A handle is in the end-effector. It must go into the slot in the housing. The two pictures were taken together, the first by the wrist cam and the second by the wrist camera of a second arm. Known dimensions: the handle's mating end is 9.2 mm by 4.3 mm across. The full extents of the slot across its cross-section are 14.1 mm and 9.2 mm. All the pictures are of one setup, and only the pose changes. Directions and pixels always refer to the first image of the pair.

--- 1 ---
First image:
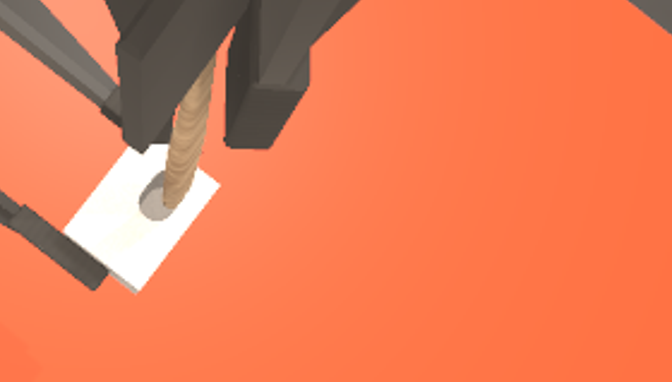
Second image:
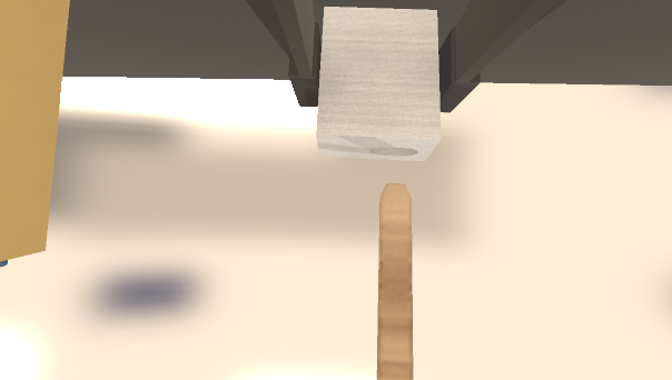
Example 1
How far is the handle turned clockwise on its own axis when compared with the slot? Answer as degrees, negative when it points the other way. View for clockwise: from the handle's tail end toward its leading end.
-2.8

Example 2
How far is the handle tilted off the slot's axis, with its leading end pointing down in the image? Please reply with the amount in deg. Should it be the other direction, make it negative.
1.3

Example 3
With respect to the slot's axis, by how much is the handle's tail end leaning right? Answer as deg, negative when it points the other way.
-2.2

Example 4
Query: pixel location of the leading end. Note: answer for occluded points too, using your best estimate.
(176, 194)

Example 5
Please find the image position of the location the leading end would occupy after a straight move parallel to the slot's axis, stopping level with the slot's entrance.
(173, 198)

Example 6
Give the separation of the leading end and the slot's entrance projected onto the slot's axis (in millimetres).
9.2 mm

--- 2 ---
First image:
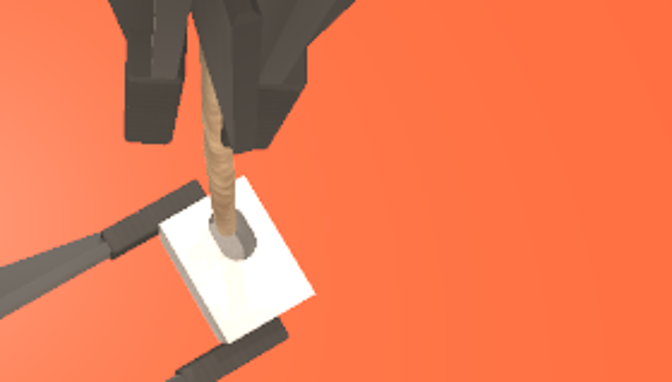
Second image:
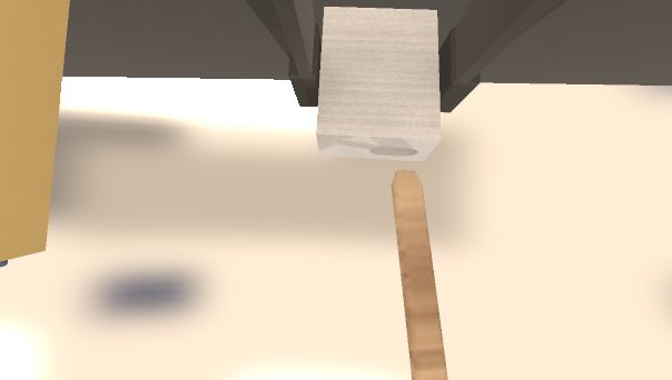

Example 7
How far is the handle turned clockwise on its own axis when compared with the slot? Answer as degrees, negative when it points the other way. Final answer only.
14.6

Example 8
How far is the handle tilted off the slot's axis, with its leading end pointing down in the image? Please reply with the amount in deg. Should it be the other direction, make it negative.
4.5

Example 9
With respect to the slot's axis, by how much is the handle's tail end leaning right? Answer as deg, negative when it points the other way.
-4.6

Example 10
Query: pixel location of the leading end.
(224, 221)

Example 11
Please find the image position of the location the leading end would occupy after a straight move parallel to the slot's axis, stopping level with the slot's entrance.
(222, 223)

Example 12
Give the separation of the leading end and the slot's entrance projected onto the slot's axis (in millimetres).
6.0 mm

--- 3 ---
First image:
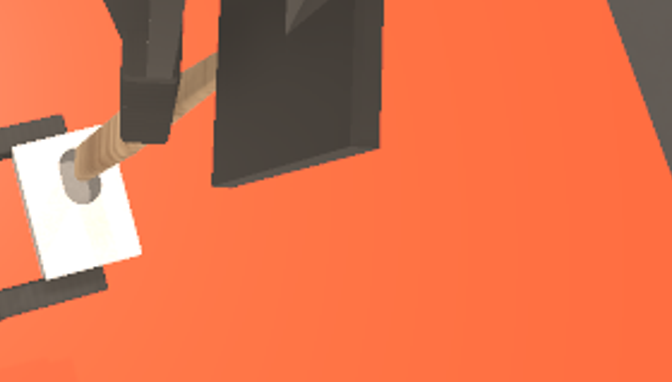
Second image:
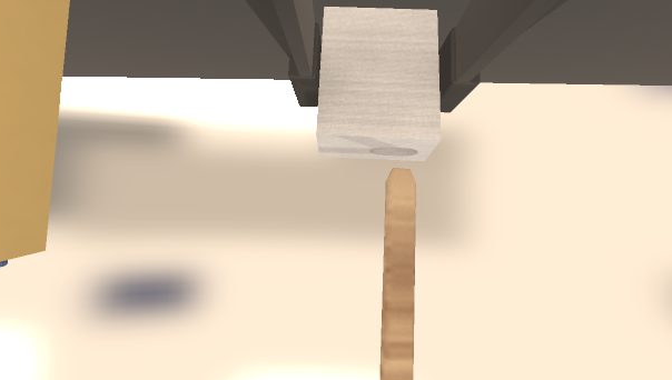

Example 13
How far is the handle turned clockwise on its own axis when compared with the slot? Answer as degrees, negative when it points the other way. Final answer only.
18.2

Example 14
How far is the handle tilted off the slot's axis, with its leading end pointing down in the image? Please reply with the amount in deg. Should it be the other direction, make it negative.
0.5

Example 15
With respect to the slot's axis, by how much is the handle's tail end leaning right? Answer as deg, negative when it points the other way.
4.6

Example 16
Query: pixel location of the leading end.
(81, 164)

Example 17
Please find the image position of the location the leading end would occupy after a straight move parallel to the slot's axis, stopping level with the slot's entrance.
(79, 166)

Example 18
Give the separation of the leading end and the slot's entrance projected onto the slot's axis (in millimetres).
4.9 mm

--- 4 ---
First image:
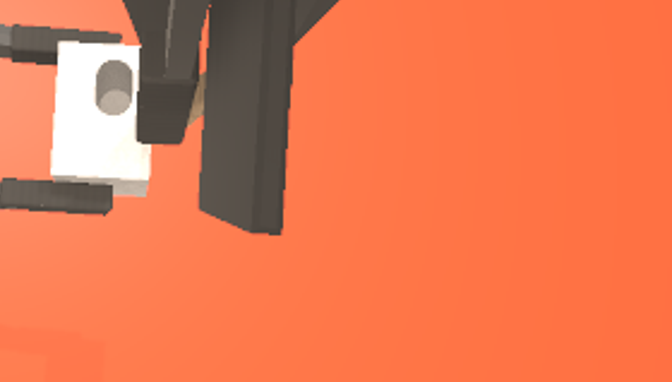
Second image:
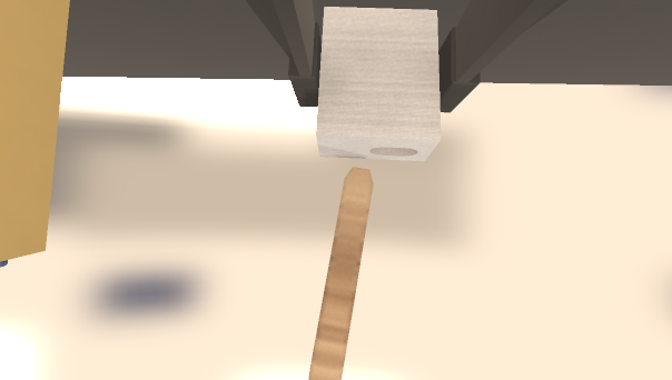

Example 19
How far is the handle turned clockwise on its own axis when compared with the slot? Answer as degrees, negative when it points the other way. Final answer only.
0.0

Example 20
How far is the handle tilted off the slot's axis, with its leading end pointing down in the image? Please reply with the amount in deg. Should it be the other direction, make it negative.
-8.0

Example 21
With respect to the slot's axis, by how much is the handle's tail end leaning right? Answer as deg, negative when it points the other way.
1.9

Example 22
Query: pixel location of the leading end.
(153, 123)

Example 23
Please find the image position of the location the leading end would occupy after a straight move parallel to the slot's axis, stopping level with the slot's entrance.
(153, 126)

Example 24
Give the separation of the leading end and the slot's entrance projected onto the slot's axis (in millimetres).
3.3 mm

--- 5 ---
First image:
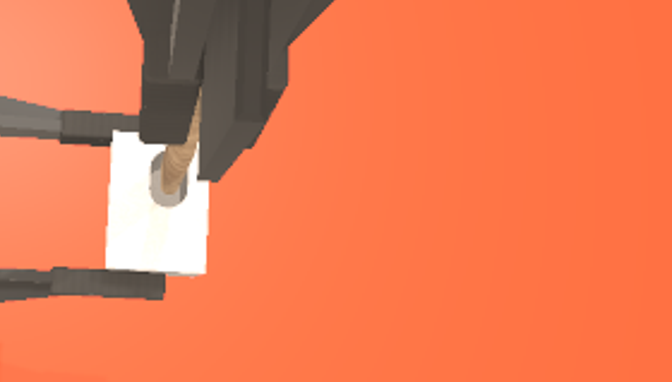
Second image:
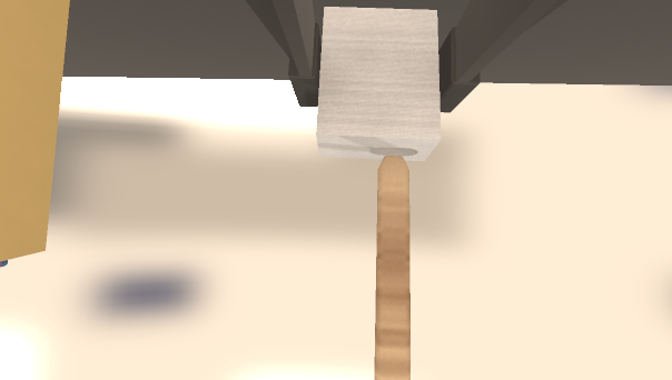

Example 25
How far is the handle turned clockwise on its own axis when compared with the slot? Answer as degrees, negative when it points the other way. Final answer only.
0.0

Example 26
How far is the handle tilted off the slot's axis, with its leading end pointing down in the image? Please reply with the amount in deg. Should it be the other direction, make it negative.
0.0

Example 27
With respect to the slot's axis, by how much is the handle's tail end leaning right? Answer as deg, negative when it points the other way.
0.0

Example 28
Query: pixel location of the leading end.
(169, 177)

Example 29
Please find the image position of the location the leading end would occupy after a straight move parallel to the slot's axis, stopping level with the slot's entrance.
(168, 178)

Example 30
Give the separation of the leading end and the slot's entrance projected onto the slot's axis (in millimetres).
1.6 mm
